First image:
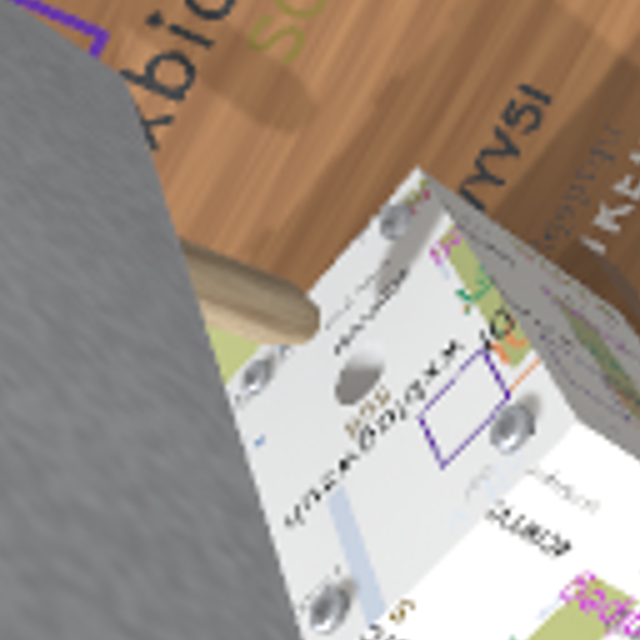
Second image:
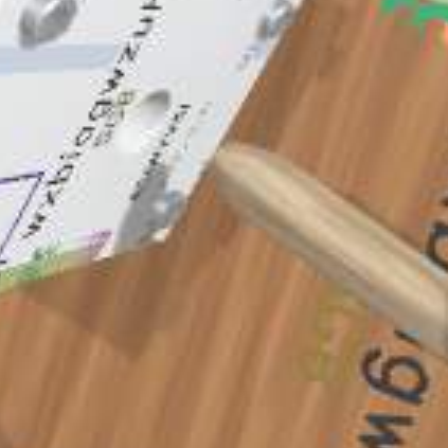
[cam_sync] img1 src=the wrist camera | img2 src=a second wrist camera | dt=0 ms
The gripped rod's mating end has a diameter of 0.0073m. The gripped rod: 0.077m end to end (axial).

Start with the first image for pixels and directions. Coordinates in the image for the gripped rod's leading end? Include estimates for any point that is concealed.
(304, 323)

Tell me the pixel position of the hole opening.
(360, 373)

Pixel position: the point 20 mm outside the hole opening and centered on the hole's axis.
(219, 284)

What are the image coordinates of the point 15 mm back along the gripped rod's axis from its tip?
(204, 285)

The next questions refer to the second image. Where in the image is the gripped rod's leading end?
(227, 161)

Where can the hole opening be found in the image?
(143, 123)

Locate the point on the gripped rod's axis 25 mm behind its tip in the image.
(416, 296)

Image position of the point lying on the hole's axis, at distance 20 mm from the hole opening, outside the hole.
(324, 239)

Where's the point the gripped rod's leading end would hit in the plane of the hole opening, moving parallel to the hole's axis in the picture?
(164, 120)

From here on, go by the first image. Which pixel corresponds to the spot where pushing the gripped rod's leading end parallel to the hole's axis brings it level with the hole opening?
(352, 353)

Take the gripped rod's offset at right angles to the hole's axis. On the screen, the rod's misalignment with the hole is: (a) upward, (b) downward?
(a) upward

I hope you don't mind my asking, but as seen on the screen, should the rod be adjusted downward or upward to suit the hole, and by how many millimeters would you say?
Downward, 1.3 mm

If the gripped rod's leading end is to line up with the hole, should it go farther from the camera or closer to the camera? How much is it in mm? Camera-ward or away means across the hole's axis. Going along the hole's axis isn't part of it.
Closer, 3.8 mm

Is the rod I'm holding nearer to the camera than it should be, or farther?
It's farther than it should be.

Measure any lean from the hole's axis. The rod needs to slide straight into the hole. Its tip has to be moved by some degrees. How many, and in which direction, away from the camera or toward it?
15 degrees, toward the camera.

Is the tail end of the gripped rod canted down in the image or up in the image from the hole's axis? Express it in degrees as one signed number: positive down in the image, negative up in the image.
9

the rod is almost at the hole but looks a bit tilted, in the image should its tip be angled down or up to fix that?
its tip should be angled down.

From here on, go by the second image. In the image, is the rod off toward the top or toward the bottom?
Top

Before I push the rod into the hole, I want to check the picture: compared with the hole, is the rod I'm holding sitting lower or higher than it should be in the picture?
higher

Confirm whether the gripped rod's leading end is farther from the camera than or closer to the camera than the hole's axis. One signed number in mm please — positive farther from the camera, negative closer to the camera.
3.8

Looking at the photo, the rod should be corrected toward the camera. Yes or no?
Yes
